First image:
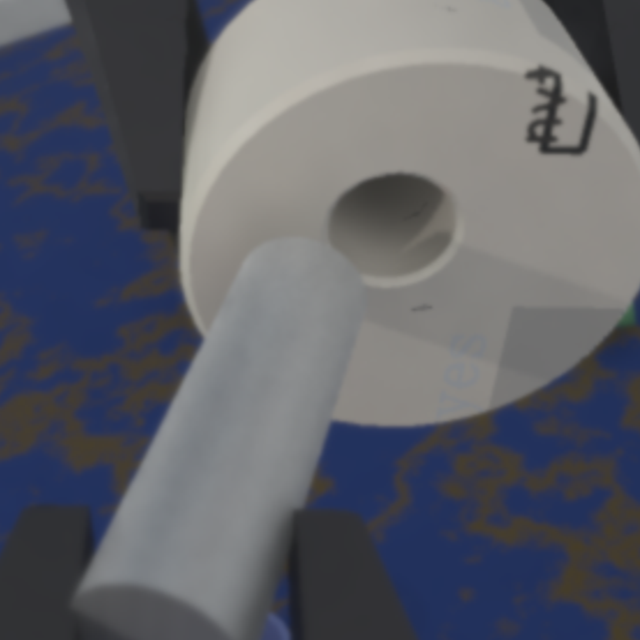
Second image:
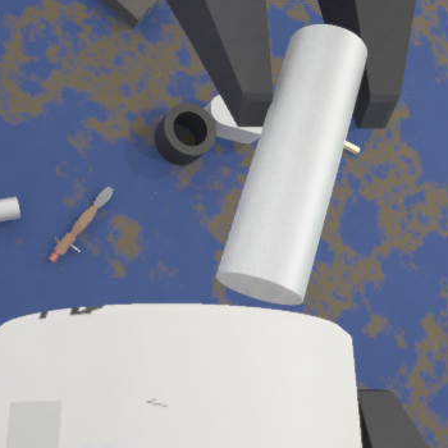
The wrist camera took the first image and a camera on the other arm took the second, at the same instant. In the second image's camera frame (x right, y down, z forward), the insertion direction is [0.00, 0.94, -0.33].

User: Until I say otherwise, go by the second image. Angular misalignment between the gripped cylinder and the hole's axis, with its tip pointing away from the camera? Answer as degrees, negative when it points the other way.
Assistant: 0
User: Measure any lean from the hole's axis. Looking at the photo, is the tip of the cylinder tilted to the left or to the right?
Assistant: To the left.
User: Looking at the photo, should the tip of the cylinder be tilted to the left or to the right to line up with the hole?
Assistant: To the right.
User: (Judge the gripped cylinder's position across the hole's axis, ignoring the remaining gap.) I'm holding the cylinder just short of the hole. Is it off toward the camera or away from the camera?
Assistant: It's off away from the camera.
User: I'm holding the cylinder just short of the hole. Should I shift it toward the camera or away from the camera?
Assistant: I should shift it toward the camera.
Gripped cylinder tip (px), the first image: [302, 291]
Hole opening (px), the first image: [392, 231]
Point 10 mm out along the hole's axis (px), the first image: [408, 294]
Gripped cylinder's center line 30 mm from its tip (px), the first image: [208, 521]
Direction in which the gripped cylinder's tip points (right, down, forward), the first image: [0.32, -0.52, 0.80]
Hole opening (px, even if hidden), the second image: [193, 333]
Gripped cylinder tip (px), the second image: [258, 289]
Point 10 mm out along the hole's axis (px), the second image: [192, 261]
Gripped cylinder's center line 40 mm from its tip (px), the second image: [325, 58]
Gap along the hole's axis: 6.8 mm
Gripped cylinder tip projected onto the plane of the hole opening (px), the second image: [260, 336]
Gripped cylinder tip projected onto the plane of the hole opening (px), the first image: [297, 250]
